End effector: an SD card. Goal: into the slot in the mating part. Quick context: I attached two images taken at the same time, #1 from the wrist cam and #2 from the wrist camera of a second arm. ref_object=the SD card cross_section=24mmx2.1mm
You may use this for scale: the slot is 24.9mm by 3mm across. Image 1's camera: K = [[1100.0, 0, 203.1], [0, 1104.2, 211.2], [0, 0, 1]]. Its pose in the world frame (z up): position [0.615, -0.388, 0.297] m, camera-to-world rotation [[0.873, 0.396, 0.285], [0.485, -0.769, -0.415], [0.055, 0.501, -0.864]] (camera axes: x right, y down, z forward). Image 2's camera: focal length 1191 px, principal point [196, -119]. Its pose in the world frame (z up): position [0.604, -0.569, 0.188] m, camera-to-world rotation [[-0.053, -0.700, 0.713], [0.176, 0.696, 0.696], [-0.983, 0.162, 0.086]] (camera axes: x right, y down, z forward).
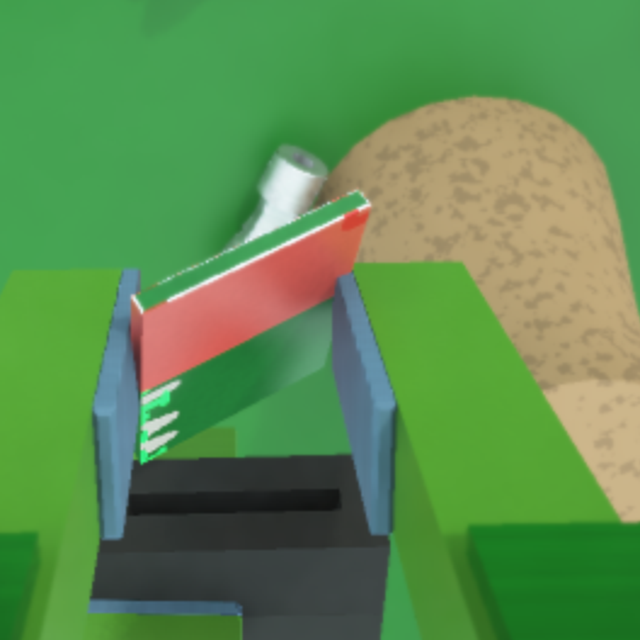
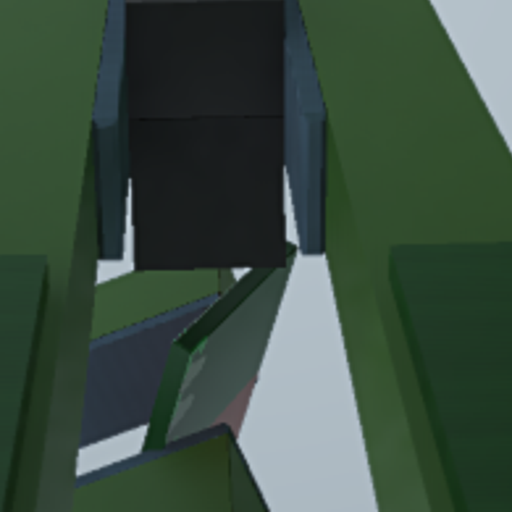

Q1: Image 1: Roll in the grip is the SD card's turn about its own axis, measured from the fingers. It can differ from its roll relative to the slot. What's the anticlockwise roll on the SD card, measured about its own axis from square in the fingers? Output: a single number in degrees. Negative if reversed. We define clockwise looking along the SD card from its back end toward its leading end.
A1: 30
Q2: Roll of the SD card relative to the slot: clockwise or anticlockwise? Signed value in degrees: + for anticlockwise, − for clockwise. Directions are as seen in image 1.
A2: 31
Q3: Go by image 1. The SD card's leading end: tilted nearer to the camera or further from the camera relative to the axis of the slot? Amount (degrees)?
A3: 15 deg further
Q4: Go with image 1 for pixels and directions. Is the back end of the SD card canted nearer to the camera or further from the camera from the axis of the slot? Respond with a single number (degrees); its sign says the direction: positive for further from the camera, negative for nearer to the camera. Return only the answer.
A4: -15
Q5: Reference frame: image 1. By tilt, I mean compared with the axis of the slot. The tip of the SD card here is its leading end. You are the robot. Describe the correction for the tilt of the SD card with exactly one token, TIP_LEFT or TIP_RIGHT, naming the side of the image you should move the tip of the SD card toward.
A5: TIP_RIGHT
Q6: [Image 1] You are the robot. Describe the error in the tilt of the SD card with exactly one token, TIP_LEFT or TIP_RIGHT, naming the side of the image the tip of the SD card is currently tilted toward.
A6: TIP_LEFT
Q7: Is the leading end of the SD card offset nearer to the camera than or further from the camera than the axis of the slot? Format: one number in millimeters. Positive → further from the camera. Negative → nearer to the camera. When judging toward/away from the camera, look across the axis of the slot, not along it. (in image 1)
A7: 3.4
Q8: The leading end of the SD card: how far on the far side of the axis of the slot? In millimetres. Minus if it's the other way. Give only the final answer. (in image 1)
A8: 3.4
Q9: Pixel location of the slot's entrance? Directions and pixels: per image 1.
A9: [234, 501]
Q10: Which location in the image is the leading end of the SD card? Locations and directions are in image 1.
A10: [230, 407]
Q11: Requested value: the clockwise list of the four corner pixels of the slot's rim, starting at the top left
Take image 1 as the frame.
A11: [128, 493], [339, 488], [342, 510], [127, 515]
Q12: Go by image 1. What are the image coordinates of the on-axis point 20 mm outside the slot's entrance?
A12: [229, 386]
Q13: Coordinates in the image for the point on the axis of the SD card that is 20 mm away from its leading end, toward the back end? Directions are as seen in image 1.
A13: [244, 316]
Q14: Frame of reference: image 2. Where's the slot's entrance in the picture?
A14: [205, 175]
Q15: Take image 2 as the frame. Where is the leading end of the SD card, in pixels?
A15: [241, 289]
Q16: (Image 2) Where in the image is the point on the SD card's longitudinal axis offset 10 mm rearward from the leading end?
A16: [217, 367]
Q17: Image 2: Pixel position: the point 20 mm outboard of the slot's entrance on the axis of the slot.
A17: [208, 353]
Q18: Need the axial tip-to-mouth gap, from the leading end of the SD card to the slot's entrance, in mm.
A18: 12.7
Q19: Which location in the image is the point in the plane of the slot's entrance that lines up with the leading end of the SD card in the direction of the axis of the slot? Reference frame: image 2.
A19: [239, 174]
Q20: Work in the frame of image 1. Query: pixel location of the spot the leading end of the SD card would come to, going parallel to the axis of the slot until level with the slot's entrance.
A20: [233, 477]
